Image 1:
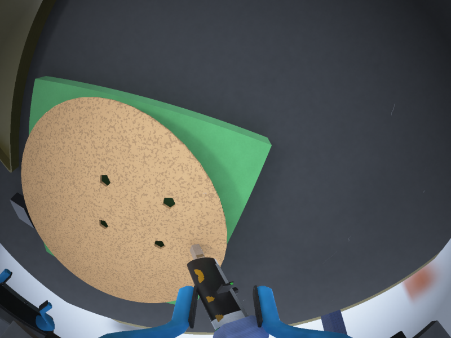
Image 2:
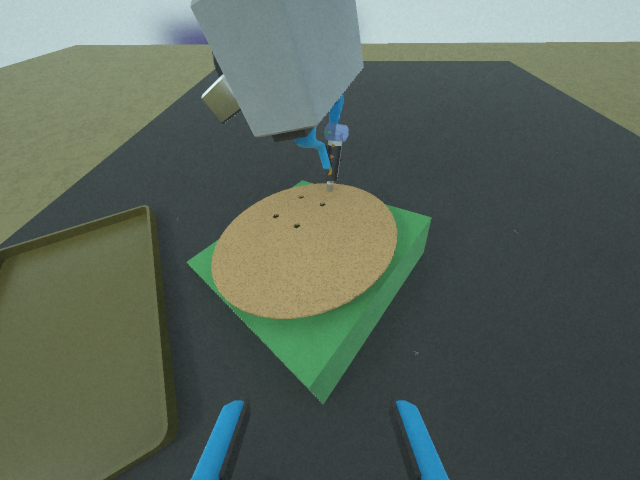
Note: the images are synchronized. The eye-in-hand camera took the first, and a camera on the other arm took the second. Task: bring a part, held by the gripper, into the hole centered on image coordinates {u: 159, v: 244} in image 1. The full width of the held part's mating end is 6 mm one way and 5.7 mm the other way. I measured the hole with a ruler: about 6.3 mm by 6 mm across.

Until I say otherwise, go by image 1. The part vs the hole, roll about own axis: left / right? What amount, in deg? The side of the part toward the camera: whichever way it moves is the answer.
Unclear from this view: somewhere between 17° left and 14° right. A closer look or another angle would help.
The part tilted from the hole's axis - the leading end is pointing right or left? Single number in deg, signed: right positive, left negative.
-23
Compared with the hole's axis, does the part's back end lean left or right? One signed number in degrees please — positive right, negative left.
+23
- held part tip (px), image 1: (195, 247)
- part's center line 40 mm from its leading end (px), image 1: (229, 316)
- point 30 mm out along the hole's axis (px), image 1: (145, 290)
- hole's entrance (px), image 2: (322, 204)
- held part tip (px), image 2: (329, 191)
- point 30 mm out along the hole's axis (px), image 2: (316, 173)
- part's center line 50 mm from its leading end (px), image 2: (336, 132)
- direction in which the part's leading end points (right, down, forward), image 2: [-0.10, 0.88, 0.46]
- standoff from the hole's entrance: 1.3 mm
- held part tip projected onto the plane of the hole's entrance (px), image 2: (329, 192)
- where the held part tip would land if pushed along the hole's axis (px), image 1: (195, 245)
